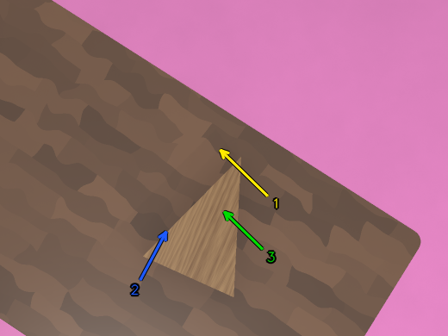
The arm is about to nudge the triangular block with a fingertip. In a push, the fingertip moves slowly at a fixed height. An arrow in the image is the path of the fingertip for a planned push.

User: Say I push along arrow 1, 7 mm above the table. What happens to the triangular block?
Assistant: It slides, and turns counterclockwise by about 20° (seen from above).
